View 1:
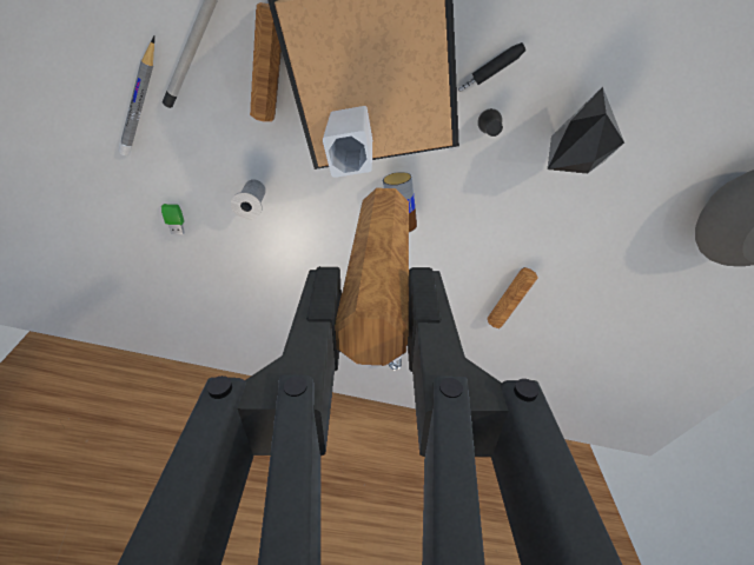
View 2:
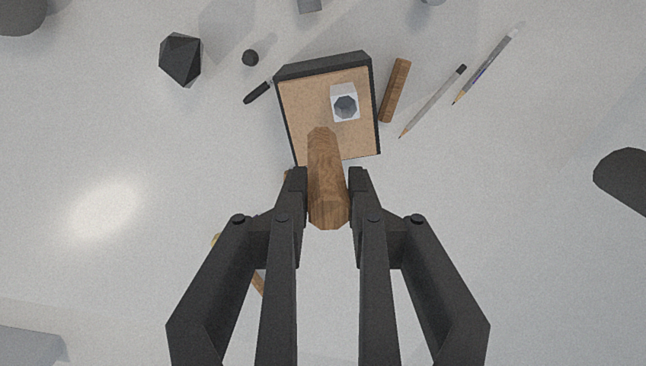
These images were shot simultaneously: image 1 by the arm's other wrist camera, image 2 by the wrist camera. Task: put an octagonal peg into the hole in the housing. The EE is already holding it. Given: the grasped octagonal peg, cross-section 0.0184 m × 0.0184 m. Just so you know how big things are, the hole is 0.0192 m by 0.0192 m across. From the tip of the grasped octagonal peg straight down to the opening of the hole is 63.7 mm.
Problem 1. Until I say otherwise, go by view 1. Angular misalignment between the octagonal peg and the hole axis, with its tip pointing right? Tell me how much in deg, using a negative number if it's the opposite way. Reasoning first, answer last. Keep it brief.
Tip at (385, 208)
50 mm back along its center line: (377, 279)
If it were straight, that would be at (387, 287)
The difference has a component of 10.9 px left
At about 3.25 px/mm, that's 10.9 / 3.25 = 3.4 mm
Its rear end leans asin(3.4 / 50) = 4° that way, so its tip points right
Final answer: 4

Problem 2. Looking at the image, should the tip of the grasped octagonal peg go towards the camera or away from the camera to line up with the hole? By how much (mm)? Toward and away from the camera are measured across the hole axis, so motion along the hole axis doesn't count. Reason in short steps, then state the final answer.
View 1: tip at (385, 208), hole at (347, 155)
View 2: tip at (321, 139), hole at (345, 107)
Let g be the gap along the axis, d the offset away from view 1's camera, and s the offset to the right in view 1
s ≈ 18.7 mm
In view 1 it looks 17.8 mm out along the axis: 0.38 g + 0.92 d - 0.1 s = 17.8
In view 2 it looks 16.4 mm out along the axis: 0.27 g - 0.92 d - 0.27 s = 16.4
Solving: g = 63.3 mm, d = -4.7 mm
Final answer: 4.7 mm away

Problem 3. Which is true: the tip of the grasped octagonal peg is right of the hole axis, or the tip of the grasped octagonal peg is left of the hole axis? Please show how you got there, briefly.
Tip at (385, 208), hole at (347, 155)
Gap along the axis ≈ 63.7 mm
Pushed straight in, it lands at (383, 149)
Its miss has a component of 35.6 px right
Scale that way ≈ 1.9 px/mm
Offset = 35.6 / 1.9 = 18.7 mm
Final answer: right

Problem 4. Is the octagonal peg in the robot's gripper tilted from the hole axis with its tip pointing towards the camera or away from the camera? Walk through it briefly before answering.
If it were straight, the octagonal peg would be seen about 29° from end-on
It's seen about 26° from end-on
Its rear end leans 29 - 26 = 3° towards the camera, so its tip points away from the camera
Final answer: away

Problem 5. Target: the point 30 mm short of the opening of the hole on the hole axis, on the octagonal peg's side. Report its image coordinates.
(344, 179)

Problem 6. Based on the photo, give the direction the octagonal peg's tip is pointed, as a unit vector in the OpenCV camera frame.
[0.06, -0.58, 0.81]

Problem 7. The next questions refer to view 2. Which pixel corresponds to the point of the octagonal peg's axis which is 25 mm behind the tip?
(323, 157)

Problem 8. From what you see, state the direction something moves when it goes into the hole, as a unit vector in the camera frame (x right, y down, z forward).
[0.00, -0.49, 0.87]

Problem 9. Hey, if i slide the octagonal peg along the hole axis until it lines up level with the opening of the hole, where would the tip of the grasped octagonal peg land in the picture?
(322, 111)

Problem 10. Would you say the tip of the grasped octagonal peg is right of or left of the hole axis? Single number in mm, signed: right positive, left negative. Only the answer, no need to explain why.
-19.2

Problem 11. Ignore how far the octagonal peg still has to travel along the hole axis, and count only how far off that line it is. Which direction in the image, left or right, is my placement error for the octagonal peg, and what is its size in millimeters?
Left, 19.2 mm
